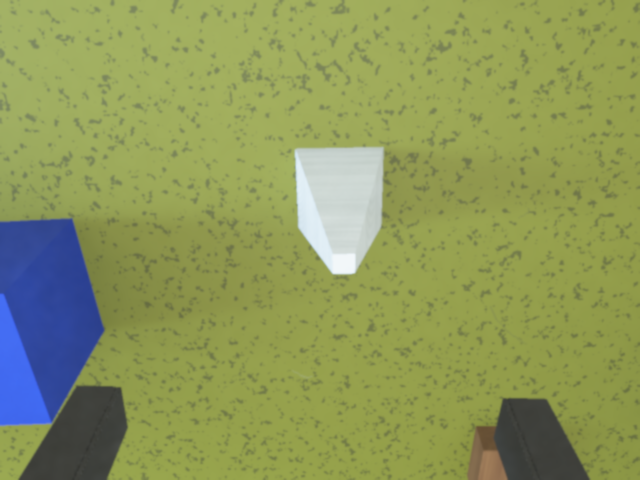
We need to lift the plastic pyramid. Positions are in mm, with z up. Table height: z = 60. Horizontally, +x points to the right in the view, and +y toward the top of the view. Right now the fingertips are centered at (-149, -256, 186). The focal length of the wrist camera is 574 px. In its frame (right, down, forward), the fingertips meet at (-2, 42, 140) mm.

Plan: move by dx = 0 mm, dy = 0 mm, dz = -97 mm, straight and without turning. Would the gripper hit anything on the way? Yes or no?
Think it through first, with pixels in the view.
Path of the gripper's tip: (311, 412) to (317, 232)
Height above the table: 126 mm to 29 mm
Nothing is in the way.
Answer: No
